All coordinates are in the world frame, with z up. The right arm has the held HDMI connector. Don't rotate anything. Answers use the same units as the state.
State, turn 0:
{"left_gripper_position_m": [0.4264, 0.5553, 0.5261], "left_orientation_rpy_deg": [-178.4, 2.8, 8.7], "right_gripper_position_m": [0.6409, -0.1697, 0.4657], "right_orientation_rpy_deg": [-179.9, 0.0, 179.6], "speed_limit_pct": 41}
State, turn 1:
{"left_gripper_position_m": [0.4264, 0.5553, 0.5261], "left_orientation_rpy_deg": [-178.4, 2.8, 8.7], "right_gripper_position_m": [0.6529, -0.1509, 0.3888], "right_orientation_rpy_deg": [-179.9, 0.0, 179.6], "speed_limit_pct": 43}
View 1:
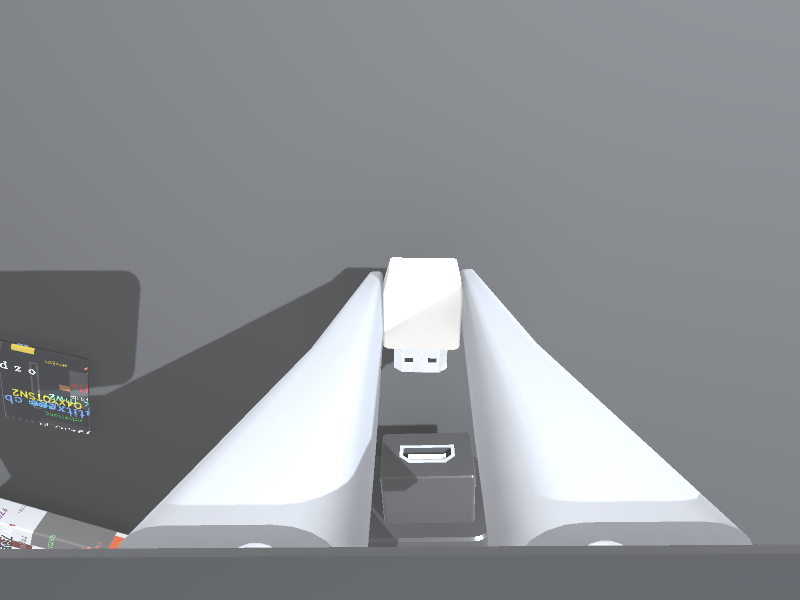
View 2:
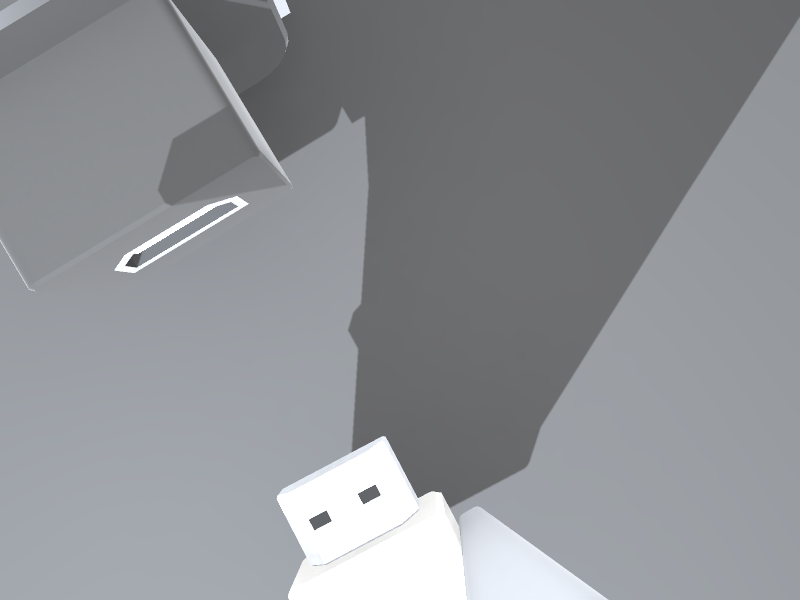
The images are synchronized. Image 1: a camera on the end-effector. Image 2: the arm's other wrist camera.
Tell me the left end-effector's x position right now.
0.4264 m
